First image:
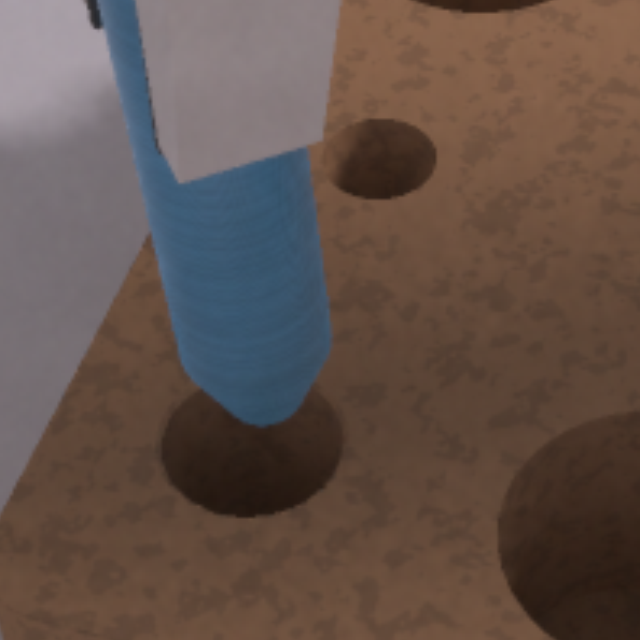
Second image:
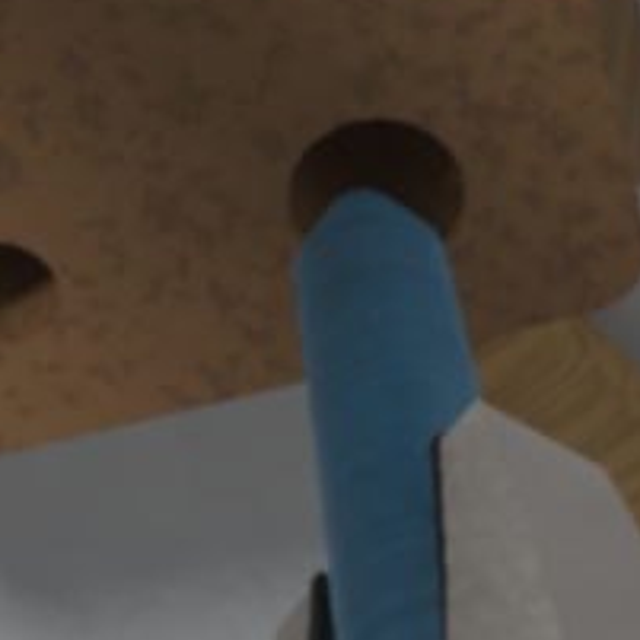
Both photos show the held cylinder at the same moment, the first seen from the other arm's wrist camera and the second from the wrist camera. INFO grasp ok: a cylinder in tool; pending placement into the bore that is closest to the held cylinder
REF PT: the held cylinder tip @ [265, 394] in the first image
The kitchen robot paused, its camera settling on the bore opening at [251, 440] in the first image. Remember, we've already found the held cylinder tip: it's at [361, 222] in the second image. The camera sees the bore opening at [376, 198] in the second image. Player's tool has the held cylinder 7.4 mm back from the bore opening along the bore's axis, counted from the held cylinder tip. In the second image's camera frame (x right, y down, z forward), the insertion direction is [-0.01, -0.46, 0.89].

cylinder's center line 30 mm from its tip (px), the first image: [235, 231]
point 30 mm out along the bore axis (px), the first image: [231, 275]
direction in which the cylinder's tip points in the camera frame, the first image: [0.08, 0.58, 0.81]
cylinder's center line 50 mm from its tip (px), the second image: [411, 495]
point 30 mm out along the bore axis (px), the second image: [388, 338]
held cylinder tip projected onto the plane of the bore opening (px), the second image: [359, 191]
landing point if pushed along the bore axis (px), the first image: [269, 432]
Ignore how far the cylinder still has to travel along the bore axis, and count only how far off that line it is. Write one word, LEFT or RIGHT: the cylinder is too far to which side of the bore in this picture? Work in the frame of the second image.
LEFT
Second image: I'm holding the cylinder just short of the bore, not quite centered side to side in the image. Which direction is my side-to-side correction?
Rightward.
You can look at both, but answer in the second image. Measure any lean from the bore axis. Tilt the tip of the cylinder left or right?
Right
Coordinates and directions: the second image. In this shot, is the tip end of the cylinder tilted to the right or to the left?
It's tilted to the left.
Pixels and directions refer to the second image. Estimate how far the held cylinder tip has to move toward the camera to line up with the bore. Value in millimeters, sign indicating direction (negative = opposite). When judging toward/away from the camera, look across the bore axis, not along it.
-1
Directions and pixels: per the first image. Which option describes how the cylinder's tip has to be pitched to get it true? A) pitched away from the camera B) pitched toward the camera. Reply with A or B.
B
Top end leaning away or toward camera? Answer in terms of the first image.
toward
